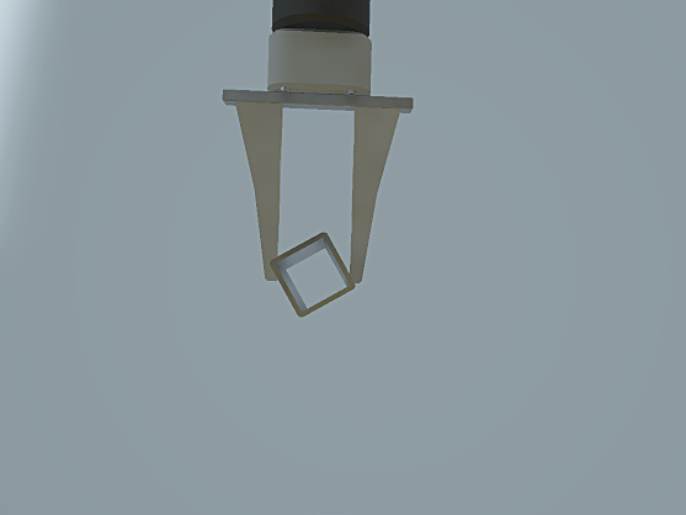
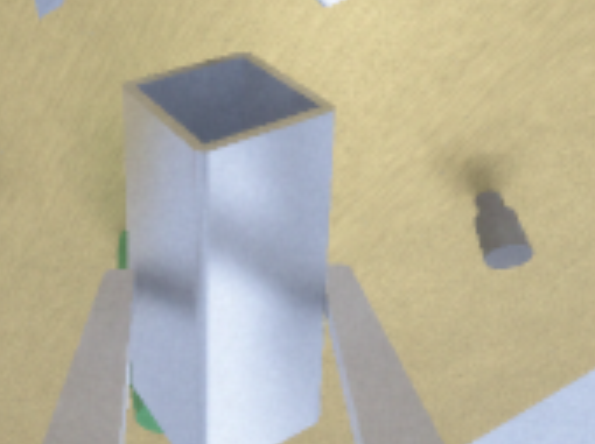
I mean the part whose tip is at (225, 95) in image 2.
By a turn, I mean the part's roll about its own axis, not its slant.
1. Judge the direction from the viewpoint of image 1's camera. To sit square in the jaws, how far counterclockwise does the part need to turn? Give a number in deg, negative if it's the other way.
-30
